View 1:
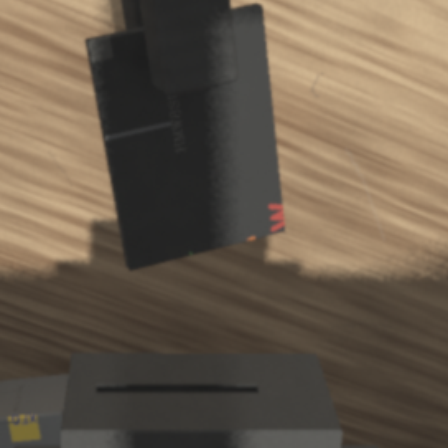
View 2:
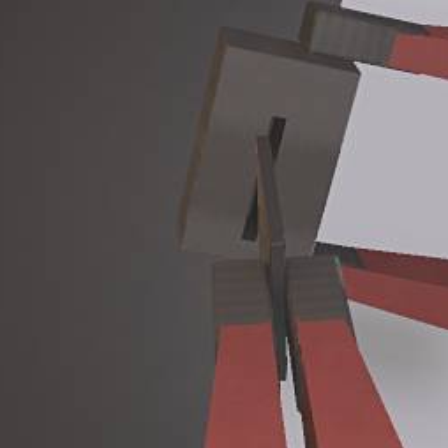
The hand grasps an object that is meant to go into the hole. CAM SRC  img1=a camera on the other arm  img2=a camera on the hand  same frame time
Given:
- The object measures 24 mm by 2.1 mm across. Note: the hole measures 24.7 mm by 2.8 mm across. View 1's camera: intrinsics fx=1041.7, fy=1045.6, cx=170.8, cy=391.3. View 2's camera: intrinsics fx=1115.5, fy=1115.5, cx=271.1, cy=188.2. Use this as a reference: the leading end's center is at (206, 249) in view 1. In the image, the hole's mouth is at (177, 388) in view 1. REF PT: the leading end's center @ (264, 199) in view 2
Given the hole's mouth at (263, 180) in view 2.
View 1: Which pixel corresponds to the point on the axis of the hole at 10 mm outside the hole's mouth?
(178, 328)
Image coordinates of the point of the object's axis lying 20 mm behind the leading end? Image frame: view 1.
(187, 112)
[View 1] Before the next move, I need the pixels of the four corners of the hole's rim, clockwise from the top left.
(96, 383), (256, 384), (258, 392), (95, 392)
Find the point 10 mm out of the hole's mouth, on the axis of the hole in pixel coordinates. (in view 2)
(268, 199)
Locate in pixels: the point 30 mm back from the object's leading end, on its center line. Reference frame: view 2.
(277, 307)
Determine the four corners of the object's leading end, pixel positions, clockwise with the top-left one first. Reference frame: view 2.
(255, 135), (268, 134), (271, 259), (259, 260)
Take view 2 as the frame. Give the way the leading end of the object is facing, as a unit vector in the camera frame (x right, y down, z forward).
[-0.07, -0.50, 0.86]
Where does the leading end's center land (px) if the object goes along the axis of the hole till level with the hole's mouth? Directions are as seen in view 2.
(253, 157)
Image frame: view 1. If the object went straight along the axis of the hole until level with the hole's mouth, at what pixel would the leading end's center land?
(202, 379)
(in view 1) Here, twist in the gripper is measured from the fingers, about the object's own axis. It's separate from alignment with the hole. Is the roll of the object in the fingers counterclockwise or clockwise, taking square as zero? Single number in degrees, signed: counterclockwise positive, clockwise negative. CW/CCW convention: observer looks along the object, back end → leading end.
0
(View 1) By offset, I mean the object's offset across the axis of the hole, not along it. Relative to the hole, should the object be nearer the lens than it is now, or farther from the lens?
Nearer
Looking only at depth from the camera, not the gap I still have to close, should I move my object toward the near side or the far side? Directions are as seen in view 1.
Toward the near side.
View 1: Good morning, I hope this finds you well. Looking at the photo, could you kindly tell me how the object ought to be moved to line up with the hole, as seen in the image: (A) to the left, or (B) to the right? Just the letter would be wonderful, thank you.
A
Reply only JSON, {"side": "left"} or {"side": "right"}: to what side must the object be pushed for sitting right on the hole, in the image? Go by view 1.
{"side": "left"}
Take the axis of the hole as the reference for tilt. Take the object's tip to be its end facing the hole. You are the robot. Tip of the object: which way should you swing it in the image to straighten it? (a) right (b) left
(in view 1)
b
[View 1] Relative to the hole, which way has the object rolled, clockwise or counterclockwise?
counterclockwise
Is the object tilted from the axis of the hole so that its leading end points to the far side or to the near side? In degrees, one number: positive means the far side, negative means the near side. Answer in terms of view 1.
1
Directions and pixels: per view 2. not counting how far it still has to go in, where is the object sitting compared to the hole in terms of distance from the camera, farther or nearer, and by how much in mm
nearer, 4.8 mm
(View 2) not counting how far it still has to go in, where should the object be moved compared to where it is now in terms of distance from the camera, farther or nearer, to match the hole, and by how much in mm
farther, 4.8 mm
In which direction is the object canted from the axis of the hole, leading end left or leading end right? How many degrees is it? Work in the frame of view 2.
right, 3 deg
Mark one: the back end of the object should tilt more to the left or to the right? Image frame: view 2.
right
